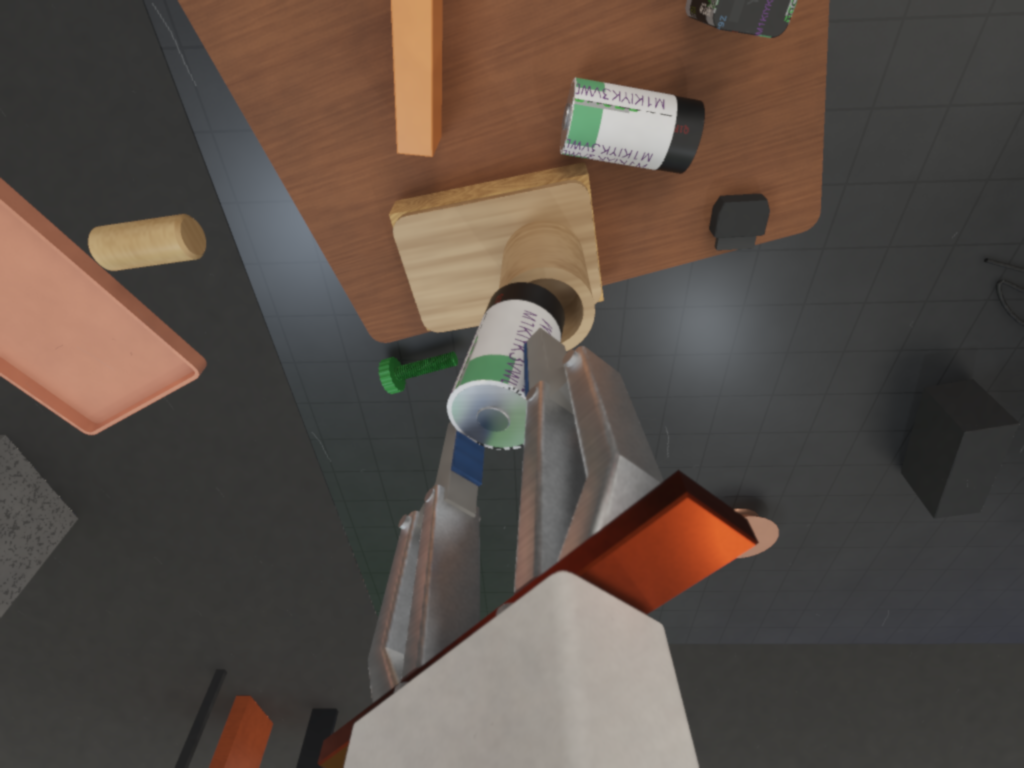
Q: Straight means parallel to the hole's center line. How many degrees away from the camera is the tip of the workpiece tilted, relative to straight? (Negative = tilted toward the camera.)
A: -7.3°
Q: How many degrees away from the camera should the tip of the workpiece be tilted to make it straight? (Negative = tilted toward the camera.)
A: 7.3°
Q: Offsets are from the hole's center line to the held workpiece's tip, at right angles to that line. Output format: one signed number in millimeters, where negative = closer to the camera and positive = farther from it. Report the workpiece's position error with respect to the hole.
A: -4.9
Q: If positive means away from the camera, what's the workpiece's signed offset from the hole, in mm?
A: -4.9 mm
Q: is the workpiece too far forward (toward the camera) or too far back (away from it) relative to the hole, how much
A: too far forward, 4.9 mm
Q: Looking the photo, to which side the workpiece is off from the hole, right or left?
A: Left
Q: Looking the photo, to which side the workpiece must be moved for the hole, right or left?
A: Right
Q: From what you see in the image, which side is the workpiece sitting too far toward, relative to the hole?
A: The left
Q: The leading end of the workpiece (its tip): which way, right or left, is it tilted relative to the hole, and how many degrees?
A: Right, 9.9°
